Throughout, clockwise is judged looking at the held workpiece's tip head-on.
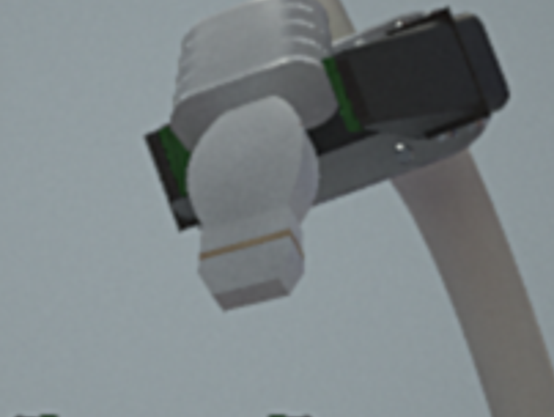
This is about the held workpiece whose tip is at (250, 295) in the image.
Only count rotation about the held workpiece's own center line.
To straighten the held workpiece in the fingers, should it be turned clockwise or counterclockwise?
counterclockwise
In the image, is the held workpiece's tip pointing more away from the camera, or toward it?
toward
